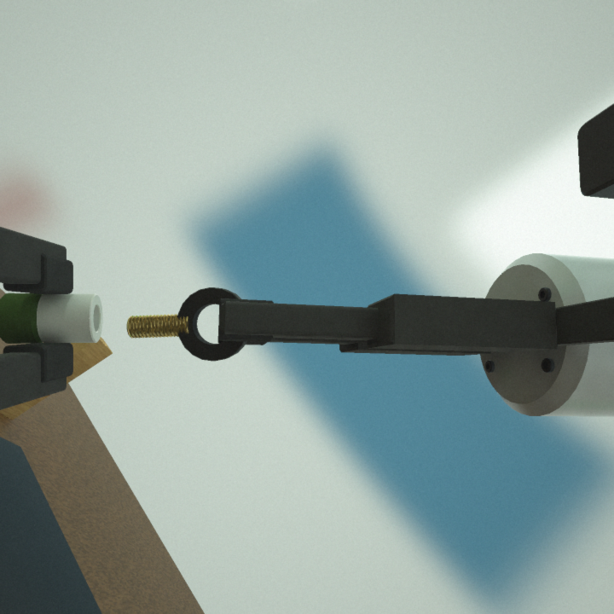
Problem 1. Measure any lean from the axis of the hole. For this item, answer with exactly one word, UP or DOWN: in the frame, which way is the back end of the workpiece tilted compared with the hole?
UP

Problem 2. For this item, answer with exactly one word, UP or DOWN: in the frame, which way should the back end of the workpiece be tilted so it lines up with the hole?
DOWN

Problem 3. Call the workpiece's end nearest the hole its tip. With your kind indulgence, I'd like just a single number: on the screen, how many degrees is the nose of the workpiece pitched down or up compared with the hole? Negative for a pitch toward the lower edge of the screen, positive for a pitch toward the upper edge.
-1.9°

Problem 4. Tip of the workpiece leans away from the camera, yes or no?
Yes

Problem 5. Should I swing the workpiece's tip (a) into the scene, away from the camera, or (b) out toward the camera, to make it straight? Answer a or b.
b

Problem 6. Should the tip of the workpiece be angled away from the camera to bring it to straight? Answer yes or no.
no

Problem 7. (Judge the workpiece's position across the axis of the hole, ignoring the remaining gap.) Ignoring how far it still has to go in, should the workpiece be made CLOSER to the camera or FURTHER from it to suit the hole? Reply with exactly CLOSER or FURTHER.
CLOSER

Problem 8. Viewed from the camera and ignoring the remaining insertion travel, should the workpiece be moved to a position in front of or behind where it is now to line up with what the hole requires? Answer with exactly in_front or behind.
in_front

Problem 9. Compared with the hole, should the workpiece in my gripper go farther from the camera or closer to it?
It should go closer to the camera.

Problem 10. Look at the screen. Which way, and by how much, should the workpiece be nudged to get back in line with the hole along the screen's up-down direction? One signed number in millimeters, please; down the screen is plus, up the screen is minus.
-3 mm

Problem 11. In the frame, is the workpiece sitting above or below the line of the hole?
Below
